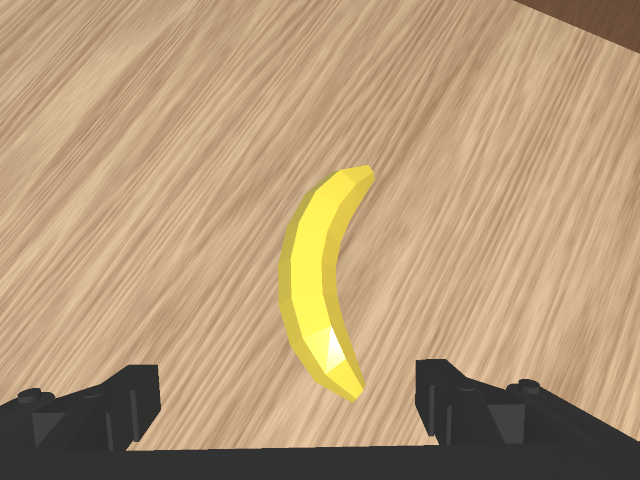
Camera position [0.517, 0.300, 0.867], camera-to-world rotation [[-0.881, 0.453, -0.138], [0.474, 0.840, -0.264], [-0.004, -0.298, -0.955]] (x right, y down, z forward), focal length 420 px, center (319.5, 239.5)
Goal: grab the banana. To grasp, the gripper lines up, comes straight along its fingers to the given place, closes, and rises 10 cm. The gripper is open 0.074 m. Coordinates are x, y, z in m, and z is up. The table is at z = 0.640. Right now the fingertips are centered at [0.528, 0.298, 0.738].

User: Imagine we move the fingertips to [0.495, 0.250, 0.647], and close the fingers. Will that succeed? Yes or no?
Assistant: Yes

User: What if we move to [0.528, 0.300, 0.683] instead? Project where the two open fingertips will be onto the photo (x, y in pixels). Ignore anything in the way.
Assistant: [209, 385] and [388, 382]

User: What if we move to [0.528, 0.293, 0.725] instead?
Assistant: [168, 369] and [396, 364]

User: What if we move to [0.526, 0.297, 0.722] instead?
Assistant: [180, 378] and [406, 374]

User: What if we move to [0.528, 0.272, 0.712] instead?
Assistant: [159, 317] and [361, 313]

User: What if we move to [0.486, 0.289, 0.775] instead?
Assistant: [254, 259] and [584, 253]

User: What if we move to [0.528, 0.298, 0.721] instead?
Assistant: [179, 385] and [404, 381]
